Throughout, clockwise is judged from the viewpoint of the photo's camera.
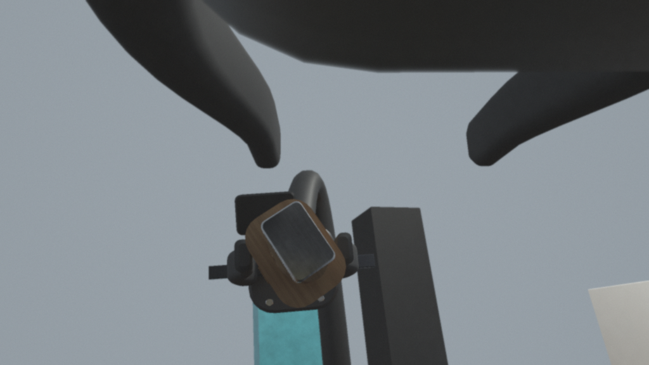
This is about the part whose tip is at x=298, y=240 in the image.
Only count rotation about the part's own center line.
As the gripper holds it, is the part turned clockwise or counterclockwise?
Counterclockwise
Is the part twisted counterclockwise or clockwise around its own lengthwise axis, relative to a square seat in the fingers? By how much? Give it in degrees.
Counterclockwise, 30.1°
